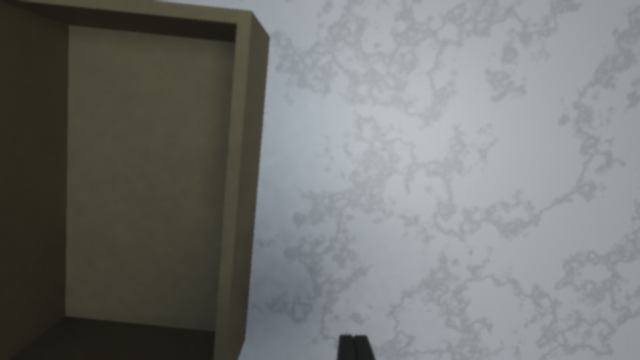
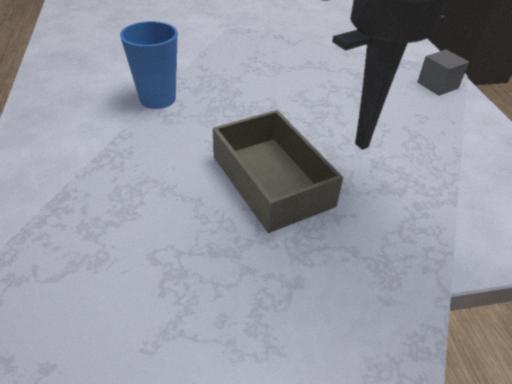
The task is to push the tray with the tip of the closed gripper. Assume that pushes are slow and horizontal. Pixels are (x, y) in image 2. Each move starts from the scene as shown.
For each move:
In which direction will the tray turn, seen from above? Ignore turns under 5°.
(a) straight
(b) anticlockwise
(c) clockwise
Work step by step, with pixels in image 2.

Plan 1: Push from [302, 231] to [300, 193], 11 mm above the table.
Center of mass: [272, 170]
Looking along the push, its line passes 29 mm right of the center of mass.
Pushing on the right turns it counterclockwise.
Answer: b

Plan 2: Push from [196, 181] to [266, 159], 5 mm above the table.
Center of mass: [272, 170]
Looking along the push, its line passes 29 mm left of the center of mass.
Pushing on the left turns it clockwise.
Answer: c

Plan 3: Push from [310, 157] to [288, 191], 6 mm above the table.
Center of mass: [272, 170]
Looking along the push, its line passes 24 mm left of the center of mass.
Pushing on the left turns it clockwise.
Answer: c

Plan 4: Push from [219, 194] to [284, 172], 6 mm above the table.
Center of mass: [272, 170]
Looking along the push, its line passes 1 mm left of the center of mass.
That leaves almost no lever to turn it.
Answer: a

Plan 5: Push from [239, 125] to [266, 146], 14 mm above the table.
Center of mass: [272, 170]
Looking along the push, its line passes 21 mm left of the center of mass.
Pushing on the left turns it clockwise.
Answer: c

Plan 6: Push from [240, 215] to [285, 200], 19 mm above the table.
Center of mass: [272, 170]
Looking along the push, its line passes 48 mm right of the center of mass.
Pushing on the right turns it counterclockwise.
Answer: b
